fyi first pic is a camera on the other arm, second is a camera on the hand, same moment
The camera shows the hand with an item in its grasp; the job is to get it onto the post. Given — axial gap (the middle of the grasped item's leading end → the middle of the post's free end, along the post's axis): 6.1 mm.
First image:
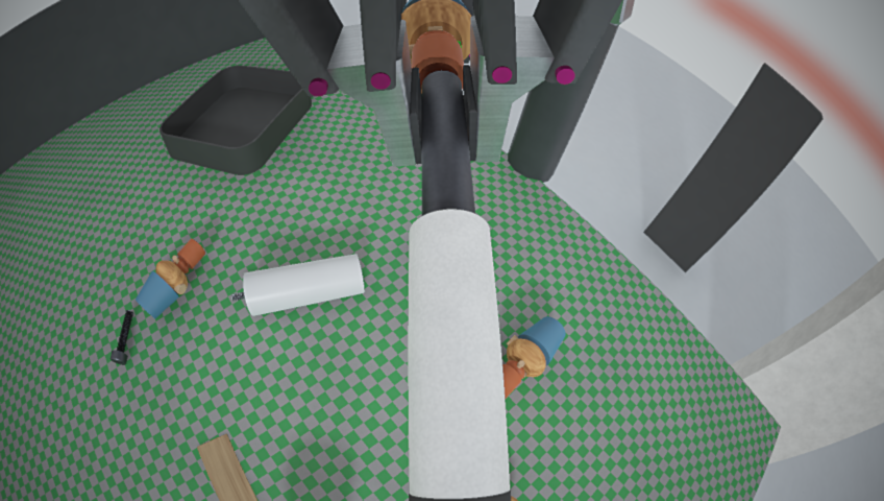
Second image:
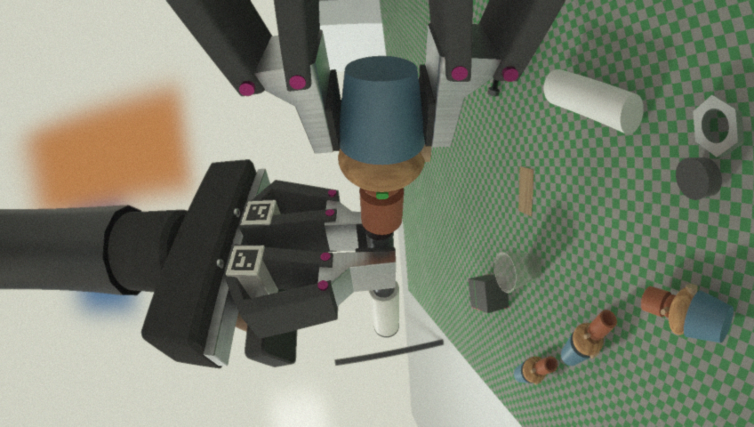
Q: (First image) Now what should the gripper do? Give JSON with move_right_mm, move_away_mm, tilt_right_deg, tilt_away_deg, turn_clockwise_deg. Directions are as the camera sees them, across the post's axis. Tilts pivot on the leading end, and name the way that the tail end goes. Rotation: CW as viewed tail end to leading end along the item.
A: {"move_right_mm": 1.1, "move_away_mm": -1.4, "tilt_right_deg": 0, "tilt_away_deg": -2, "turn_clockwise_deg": 0}
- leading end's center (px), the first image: (438,79)
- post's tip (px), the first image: (441,86)
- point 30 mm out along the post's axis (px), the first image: (439,42)
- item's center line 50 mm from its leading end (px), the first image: (434,21)
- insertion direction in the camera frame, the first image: [0.02, 0.88, -0.48]
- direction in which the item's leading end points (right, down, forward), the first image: [0.03, 0.85, -0.52]
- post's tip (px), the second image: (379,229)
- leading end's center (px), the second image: (381,219)
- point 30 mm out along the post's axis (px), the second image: (375,182)
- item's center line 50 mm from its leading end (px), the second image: (381,125)
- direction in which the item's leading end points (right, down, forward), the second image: [0.02, 0.68, 0.74]
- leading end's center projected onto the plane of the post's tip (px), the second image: (382,227)
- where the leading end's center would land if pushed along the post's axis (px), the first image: (438,90)
